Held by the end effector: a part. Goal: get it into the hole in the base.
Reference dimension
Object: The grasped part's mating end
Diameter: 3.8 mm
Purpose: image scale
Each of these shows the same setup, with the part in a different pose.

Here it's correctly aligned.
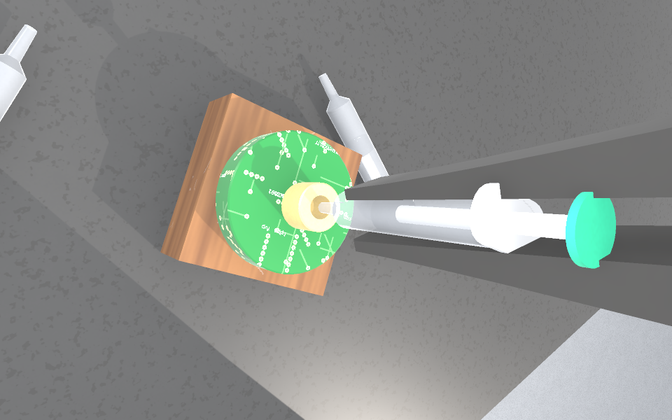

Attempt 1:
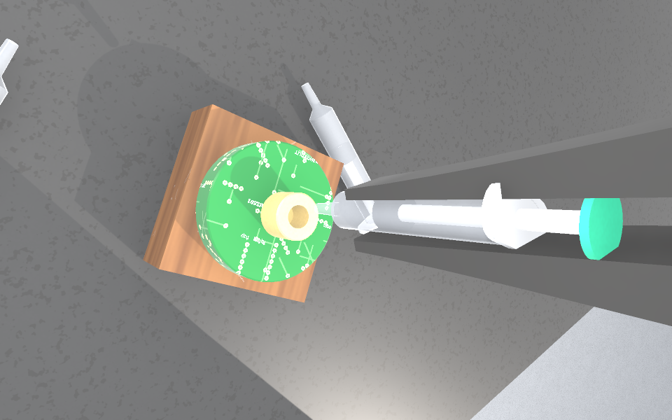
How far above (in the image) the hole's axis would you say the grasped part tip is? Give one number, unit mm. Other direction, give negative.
3.1
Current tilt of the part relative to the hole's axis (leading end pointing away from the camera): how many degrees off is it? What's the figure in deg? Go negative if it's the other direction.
-3

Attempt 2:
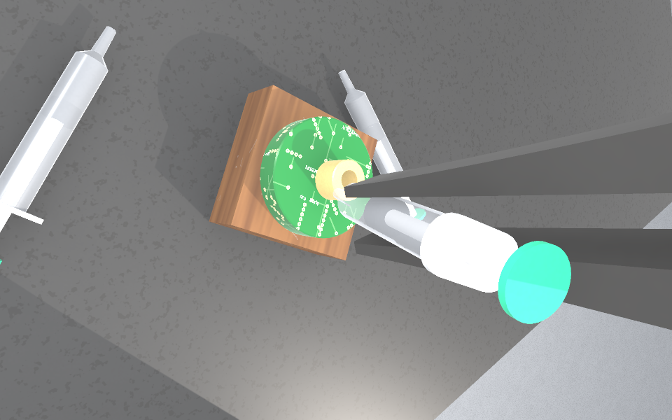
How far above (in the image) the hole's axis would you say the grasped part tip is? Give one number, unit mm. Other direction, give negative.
-4.2
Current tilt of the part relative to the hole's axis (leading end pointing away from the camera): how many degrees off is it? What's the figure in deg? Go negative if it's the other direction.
14

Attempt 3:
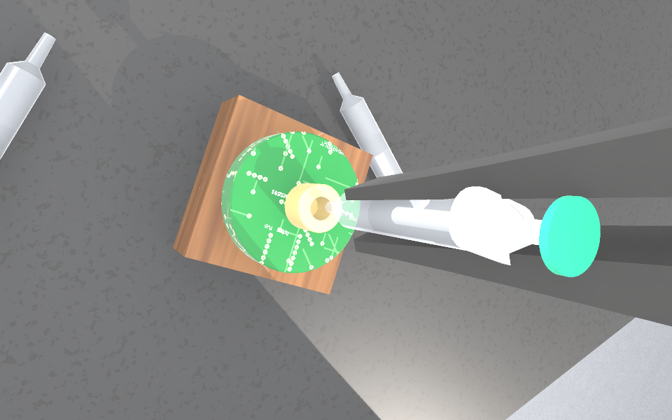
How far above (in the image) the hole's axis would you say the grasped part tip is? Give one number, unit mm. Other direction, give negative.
0.8
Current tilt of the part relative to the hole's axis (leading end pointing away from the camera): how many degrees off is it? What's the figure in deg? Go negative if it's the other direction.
0

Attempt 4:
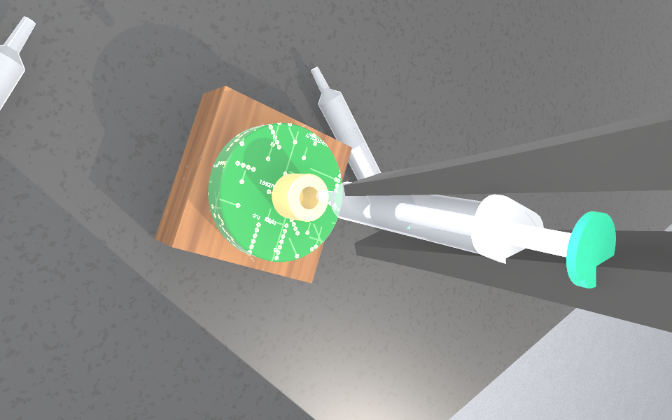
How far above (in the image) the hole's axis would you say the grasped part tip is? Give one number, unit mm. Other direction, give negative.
1.1
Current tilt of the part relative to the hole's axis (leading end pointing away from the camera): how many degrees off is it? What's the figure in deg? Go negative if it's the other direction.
-1
